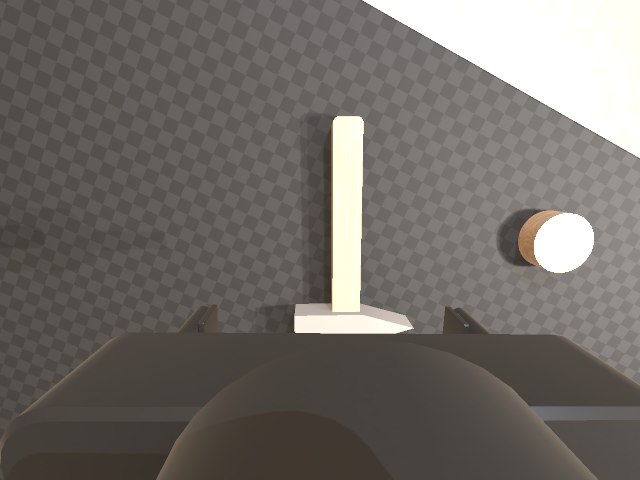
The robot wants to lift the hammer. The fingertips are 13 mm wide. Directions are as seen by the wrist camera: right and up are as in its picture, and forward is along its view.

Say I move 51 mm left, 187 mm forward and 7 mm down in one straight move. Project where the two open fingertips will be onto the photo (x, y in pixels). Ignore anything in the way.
(224, 280) and (323, 281)

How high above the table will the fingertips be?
-17 mm

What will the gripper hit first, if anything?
The hammer

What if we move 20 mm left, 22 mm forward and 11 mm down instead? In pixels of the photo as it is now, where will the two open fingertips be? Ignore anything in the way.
(192, 330) and (388, 332)

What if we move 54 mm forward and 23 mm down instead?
(246, 336) and (410, 337)

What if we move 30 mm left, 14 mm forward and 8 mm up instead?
(163, 294) and (370, 296)

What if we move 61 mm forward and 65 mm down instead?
(248, 400) and (406, 400)
